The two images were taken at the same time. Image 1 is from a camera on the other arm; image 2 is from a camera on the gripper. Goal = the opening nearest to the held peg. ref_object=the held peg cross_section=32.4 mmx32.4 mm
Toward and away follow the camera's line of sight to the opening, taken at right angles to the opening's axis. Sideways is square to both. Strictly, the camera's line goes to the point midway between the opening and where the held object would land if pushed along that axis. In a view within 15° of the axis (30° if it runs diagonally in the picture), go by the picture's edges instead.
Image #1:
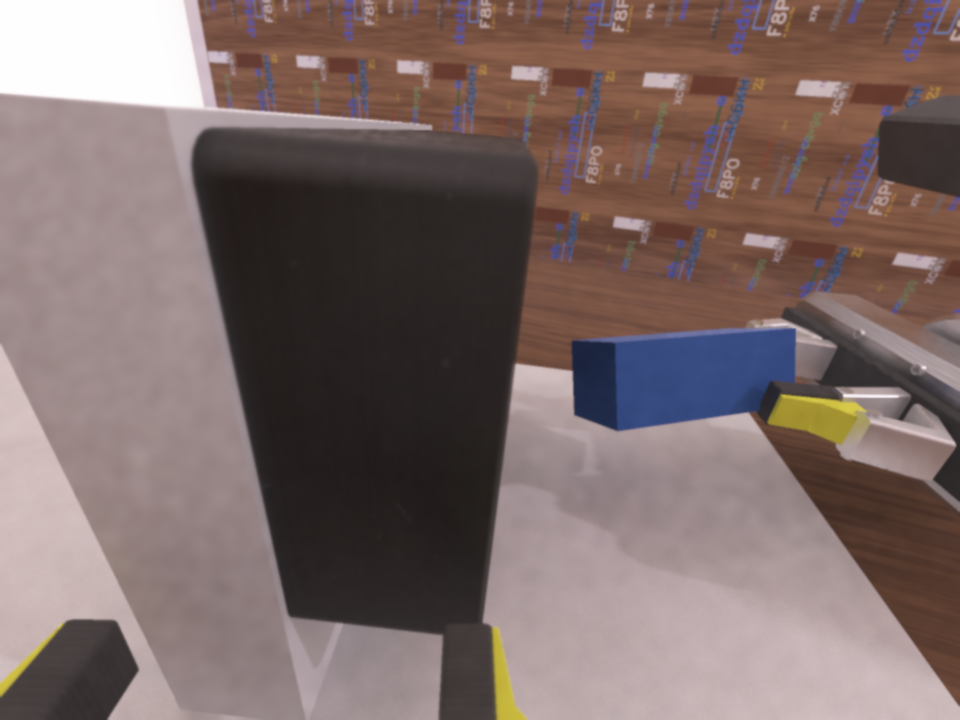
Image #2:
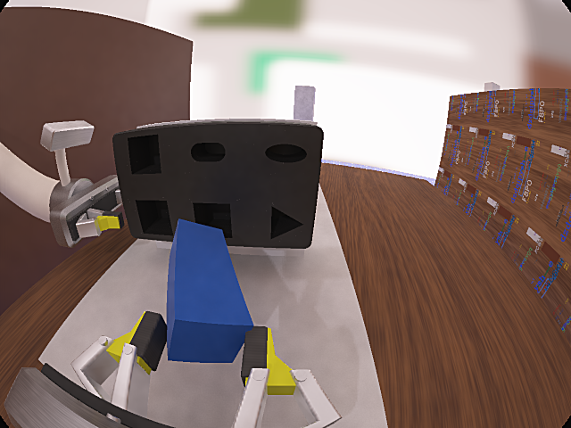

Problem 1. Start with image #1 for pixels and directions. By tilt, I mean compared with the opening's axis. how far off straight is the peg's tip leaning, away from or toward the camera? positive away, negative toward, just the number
-18°
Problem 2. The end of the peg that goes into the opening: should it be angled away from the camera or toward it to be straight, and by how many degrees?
Away from the camera, 18°
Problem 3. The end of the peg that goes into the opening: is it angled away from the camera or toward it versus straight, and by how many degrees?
Toward the camera, 18°
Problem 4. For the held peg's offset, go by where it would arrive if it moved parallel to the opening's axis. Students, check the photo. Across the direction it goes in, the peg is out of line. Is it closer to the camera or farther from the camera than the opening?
Closer
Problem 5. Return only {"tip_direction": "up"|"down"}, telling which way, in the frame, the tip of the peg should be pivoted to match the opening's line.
{"tip_direction": "up"}
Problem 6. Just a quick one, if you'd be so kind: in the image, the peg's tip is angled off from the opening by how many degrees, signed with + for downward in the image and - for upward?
+10°
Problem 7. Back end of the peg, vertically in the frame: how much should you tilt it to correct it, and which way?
10°, down
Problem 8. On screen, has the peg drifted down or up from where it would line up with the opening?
Down
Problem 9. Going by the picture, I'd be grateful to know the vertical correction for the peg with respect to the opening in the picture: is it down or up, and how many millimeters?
Up, 2.0 mm
